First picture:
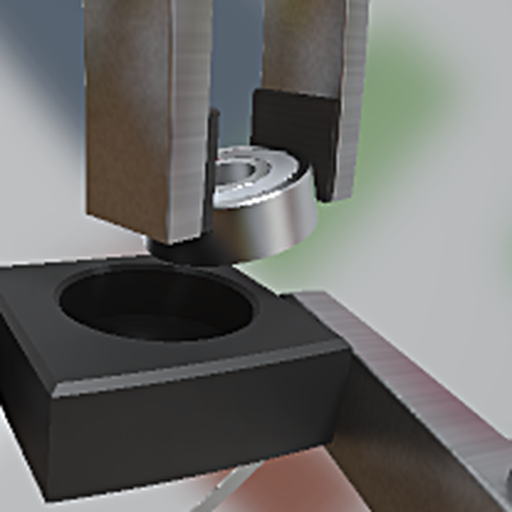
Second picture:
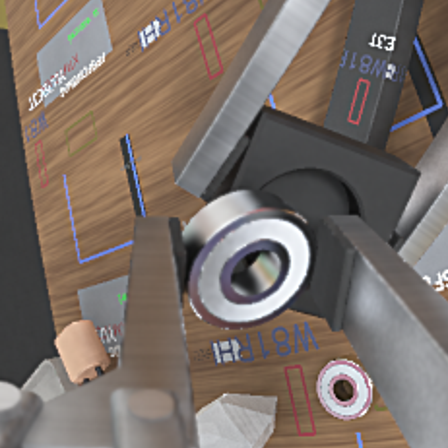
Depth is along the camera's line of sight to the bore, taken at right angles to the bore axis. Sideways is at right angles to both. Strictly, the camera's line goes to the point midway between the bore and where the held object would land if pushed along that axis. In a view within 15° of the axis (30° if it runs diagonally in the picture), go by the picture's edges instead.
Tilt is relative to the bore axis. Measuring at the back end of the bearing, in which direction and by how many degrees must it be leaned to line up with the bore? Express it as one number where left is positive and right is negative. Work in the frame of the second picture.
+9°
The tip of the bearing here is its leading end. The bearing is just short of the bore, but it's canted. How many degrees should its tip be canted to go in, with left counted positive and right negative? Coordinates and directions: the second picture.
-9°
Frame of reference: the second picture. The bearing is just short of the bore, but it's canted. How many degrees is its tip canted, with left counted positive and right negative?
+9°
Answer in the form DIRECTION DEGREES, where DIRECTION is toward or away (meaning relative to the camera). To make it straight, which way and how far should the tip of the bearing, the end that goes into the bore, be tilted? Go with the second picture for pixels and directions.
away 12
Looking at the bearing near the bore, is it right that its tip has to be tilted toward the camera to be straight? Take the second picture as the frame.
No
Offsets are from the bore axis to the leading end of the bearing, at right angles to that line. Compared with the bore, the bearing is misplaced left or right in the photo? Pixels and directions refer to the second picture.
Left
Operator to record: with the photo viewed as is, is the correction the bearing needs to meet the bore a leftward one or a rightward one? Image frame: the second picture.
Rightward
